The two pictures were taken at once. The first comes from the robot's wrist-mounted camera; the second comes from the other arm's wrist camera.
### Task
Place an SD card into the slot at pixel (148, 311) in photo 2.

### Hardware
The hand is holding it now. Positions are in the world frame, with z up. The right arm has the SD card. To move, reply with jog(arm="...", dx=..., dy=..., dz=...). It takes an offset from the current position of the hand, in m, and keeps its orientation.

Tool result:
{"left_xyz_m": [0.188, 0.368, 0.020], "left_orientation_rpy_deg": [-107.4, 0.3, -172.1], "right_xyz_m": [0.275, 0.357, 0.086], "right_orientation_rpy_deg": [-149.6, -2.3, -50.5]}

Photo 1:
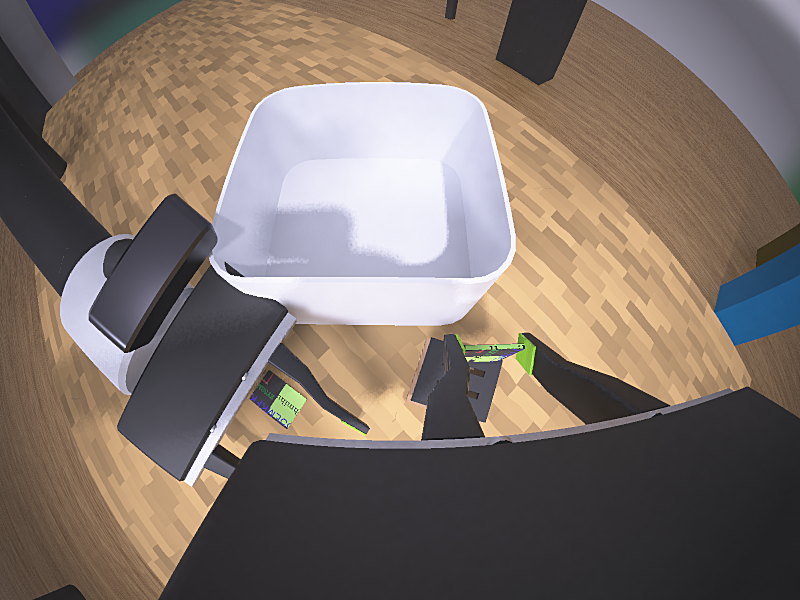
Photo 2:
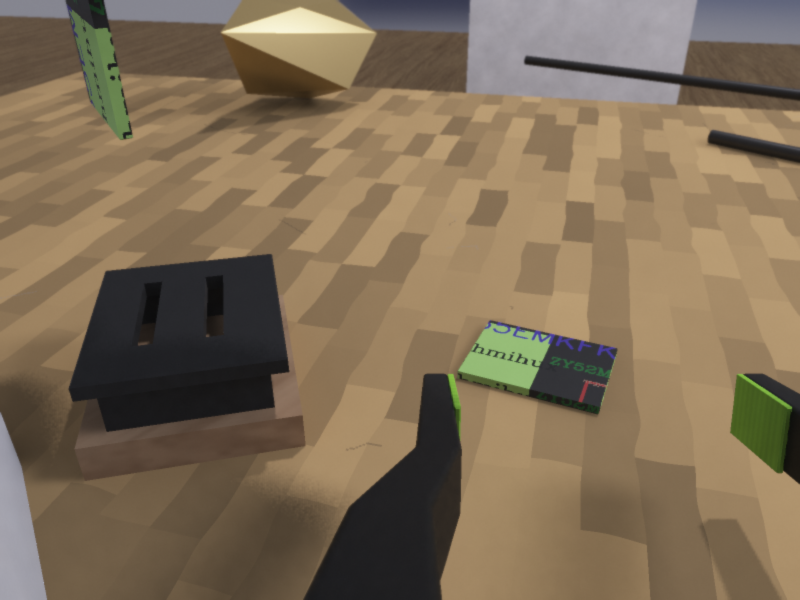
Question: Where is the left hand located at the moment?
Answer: [0.188, 0.368, 0.020]
